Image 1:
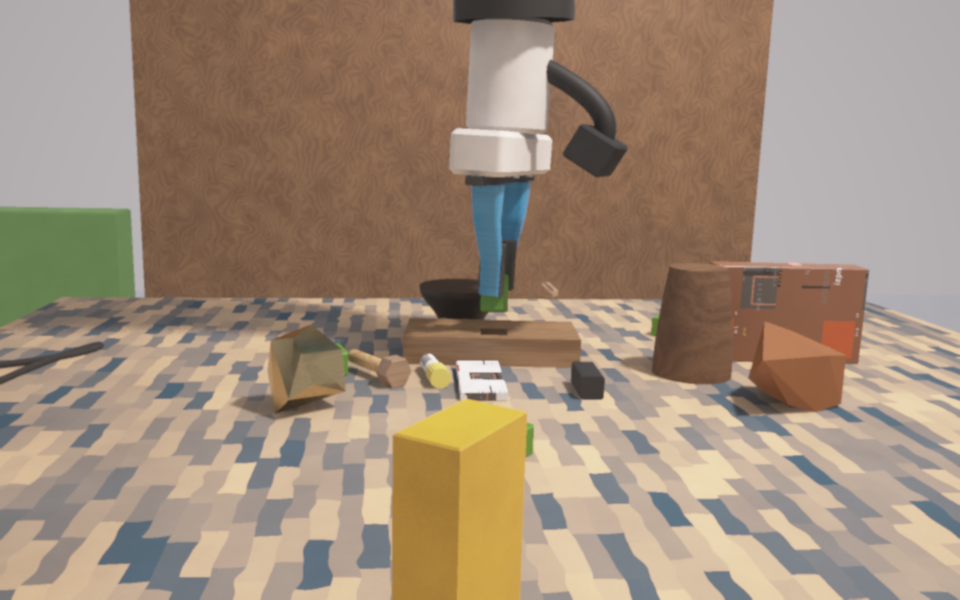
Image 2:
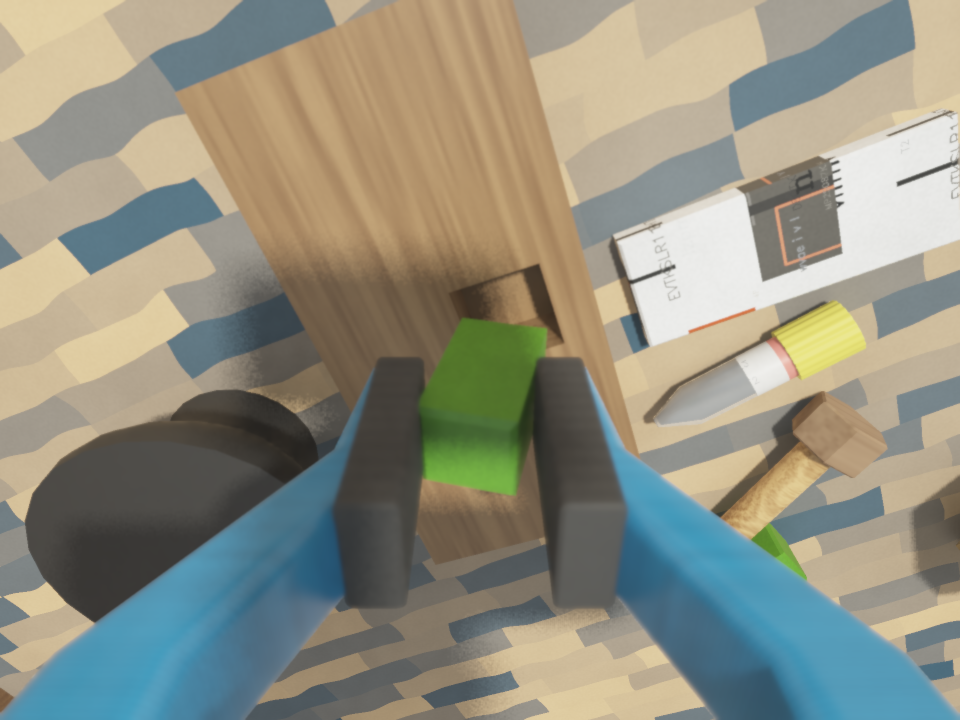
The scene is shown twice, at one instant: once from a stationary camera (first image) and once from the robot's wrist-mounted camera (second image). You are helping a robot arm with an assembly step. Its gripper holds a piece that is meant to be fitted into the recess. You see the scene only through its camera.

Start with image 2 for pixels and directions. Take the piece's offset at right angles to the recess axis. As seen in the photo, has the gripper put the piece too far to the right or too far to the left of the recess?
It has put it too far to the left.
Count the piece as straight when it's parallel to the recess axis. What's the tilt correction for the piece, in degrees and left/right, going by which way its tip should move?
15.5° left
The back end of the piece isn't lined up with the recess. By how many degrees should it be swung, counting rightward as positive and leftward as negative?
+15.5°
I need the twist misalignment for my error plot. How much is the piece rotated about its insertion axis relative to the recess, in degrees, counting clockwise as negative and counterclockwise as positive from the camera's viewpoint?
-19.2°
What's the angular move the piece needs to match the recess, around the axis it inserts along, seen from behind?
19.2 degrees counterclockwise
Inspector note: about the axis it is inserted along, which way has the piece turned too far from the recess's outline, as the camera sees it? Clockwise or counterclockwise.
clockwise
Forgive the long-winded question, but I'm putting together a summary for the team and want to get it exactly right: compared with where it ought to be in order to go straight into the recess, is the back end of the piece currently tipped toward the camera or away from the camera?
Away
